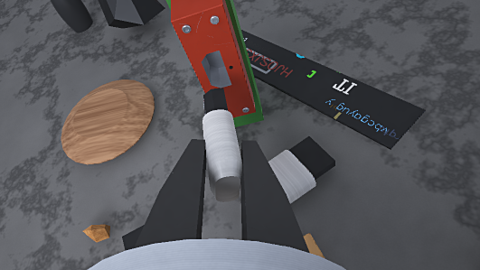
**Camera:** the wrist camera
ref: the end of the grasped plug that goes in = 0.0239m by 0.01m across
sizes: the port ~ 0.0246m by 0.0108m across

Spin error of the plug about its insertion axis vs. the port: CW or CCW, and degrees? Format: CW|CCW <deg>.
CW 17
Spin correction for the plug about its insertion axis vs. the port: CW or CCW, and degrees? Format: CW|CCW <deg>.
CCW 17
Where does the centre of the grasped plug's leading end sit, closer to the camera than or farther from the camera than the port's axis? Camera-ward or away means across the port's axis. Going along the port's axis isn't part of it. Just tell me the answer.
farther
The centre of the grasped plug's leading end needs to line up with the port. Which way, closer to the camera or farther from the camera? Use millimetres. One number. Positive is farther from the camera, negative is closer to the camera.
-6
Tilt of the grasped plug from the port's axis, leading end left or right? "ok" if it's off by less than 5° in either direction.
ok
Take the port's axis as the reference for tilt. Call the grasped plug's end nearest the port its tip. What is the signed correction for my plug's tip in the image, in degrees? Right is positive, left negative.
3°
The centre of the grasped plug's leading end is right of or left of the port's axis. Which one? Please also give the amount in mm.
3 mm left
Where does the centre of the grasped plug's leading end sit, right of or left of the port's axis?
left
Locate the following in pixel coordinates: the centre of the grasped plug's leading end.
x=213, y=105
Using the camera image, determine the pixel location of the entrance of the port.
x=216, y=71
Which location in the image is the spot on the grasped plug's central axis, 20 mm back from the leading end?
x=218, y=136
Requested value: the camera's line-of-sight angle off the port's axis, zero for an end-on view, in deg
42
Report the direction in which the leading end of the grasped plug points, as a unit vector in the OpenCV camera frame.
[-0.13, -0.83, 0.54]
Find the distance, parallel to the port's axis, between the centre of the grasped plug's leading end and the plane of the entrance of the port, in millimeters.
19 mm
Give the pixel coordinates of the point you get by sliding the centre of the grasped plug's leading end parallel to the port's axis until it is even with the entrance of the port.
x=211, y=79
